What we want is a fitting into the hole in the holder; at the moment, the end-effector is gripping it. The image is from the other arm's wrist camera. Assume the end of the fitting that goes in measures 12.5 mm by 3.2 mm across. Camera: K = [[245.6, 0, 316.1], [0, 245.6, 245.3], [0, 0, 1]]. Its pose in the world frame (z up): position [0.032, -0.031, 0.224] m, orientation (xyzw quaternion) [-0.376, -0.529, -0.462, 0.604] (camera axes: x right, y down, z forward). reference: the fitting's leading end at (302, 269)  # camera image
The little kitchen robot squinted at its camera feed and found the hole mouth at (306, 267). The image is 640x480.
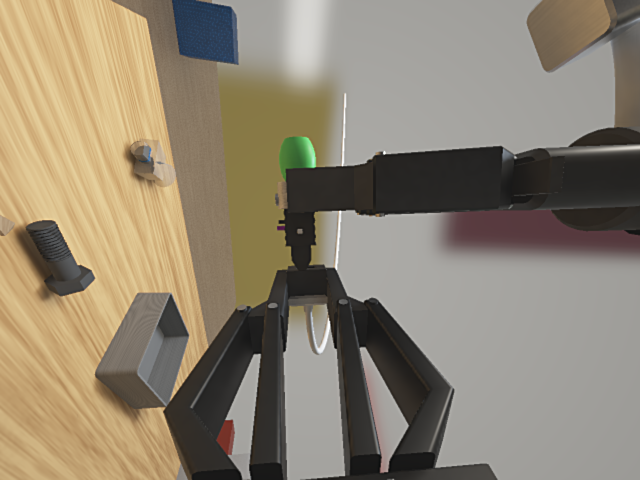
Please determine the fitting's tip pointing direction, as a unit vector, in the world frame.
[0.90, 0.42, 0.09]

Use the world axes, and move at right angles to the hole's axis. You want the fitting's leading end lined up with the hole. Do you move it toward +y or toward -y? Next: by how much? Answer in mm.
Unclear from this view: probably between 3.0 mm +y and 14.0 mm +y. A closer look or another angle would help.

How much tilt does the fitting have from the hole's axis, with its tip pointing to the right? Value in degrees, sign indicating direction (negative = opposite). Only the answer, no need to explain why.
0

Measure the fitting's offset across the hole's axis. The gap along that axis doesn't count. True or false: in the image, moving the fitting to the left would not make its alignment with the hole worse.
False

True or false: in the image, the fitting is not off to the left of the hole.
False

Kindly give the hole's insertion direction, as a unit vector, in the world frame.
[0.91, 0.41, 0.09]

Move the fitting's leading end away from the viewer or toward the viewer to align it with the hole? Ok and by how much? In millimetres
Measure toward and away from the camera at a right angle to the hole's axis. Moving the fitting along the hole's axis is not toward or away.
Unclear from this view: somewhere between 1.0 mm away and 13.0 mm away. I'd look again from closer, or from another side.

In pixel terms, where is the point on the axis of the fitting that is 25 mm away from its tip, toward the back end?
(300, 229)

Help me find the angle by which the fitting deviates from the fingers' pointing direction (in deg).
90

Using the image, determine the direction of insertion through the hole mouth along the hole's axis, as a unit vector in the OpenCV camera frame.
[0.04, 0.99, 0.14]

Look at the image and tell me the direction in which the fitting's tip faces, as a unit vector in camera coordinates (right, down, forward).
[0.04, 0.99, 0.15]

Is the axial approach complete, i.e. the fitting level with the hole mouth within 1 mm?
Yes

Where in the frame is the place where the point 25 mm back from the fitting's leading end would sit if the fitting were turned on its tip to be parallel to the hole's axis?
(300, 229)
